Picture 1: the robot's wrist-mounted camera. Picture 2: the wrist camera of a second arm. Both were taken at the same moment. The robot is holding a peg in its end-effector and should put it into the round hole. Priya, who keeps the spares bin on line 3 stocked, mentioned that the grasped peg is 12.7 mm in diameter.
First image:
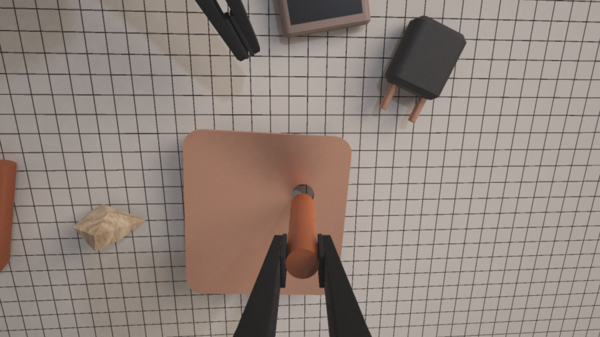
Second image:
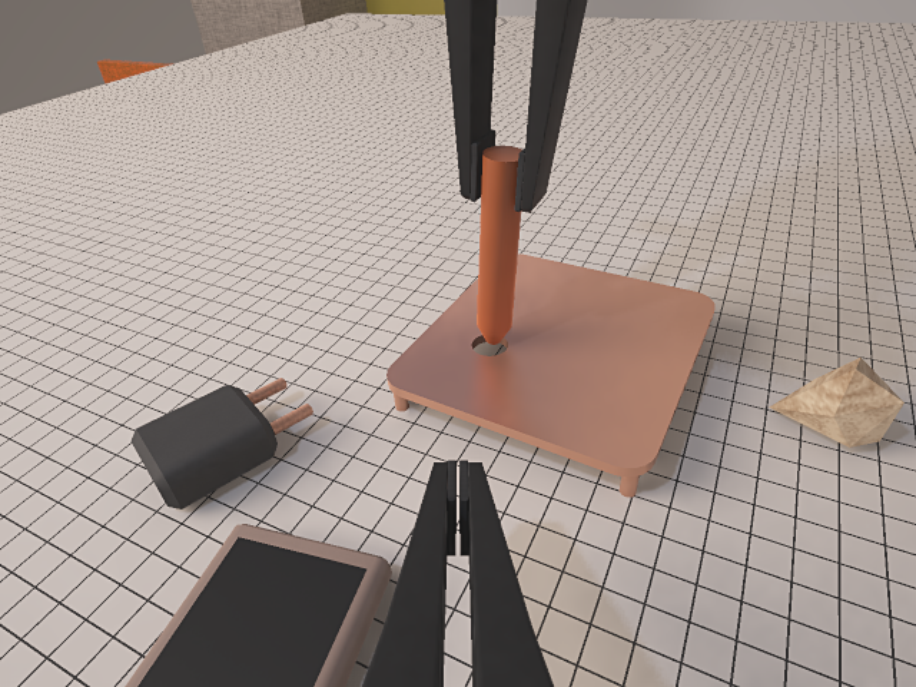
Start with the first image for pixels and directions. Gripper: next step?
Swing the peg's rear end 4.1 degrees right, pivoting on its tip. Move the peg 1 mm right and 2 mm towards the camera. Then guide it straight in.
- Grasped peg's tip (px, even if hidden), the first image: [302, 199]
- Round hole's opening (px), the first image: [302, 195]
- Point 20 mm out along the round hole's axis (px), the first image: [305, 207]
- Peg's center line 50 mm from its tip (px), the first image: [302, 239]
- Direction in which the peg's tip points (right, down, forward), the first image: [0.00, -0.26, 0.97]
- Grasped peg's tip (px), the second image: [493, 340]
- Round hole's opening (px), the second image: [490, 344]
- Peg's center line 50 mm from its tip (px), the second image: [500, 216]
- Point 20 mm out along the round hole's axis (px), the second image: [488, 298]
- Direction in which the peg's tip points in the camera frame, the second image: [-0.01, 0.78, 0.63]
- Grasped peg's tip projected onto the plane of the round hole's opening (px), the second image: [493, 340]
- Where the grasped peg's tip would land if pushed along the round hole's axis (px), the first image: [302, 199]
